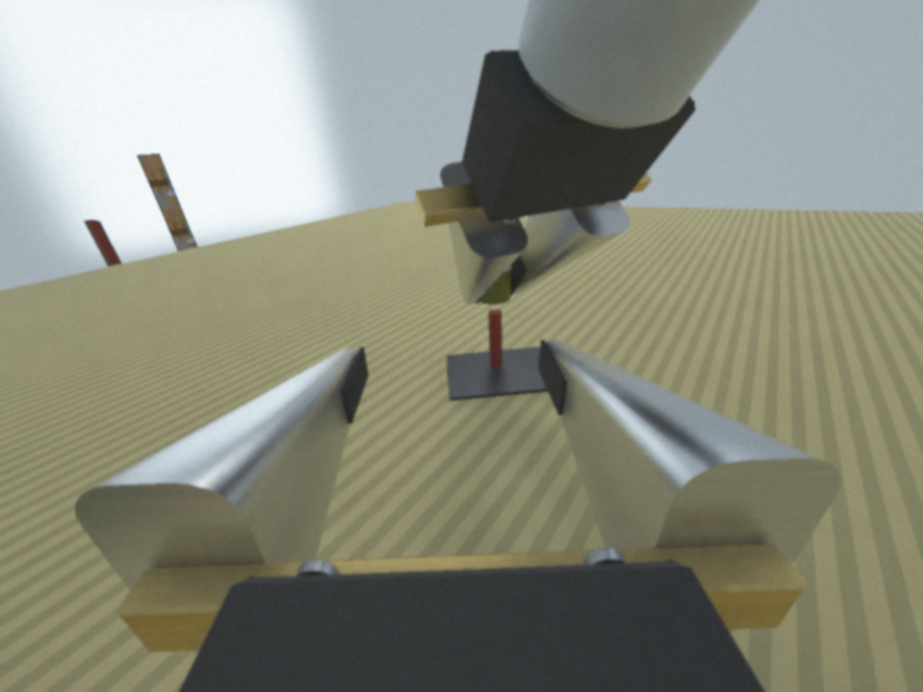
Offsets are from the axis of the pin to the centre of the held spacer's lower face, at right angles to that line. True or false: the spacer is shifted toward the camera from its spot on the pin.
True
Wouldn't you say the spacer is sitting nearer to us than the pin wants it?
Yes
